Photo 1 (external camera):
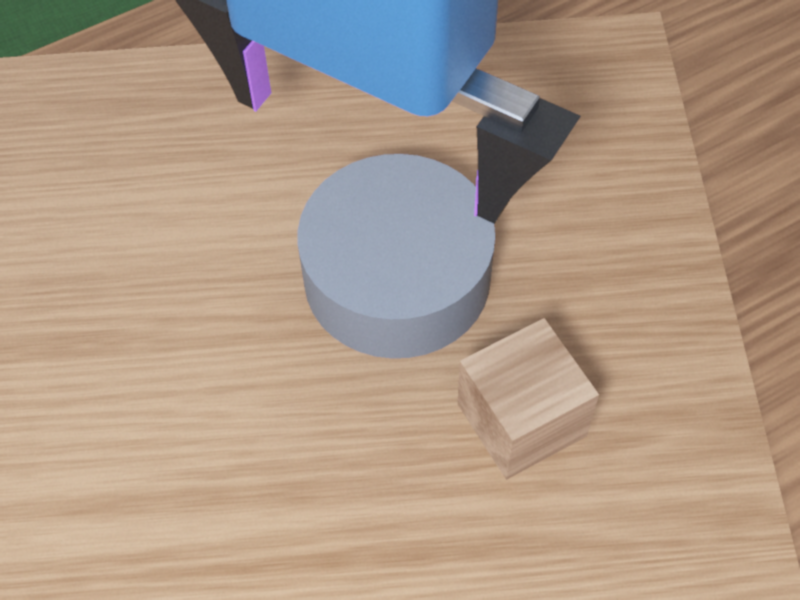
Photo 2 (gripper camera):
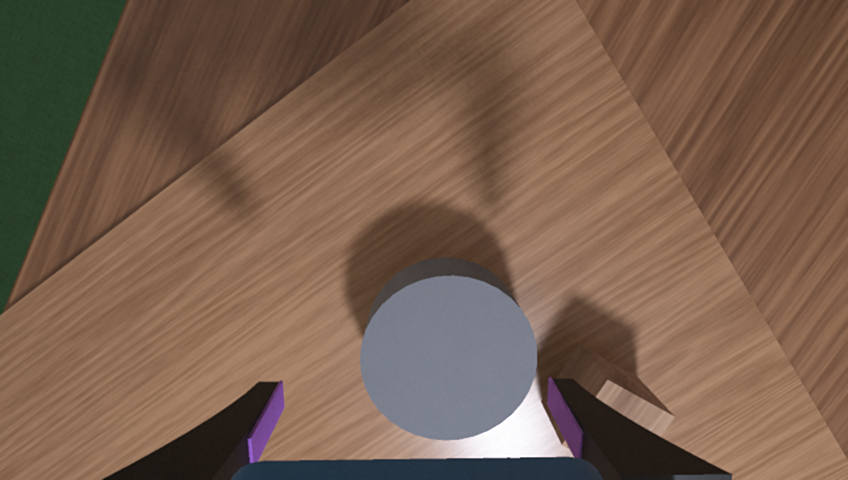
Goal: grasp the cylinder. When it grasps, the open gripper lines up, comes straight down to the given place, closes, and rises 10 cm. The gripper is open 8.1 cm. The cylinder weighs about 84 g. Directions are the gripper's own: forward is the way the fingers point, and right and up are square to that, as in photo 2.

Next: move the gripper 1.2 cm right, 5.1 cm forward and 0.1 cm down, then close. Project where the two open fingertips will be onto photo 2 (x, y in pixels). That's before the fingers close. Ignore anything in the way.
(345, 332) and (542, 330)

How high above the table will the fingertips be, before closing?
0.7 cm

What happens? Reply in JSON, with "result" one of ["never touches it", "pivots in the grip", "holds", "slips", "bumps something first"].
{"result": "holds"}

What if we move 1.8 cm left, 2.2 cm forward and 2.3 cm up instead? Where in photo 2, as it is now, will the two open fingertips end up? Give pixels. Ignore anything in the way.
(244, 297) and (481, 296)

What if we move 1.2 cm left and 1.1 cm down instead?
(247, 427) and (507, 424)
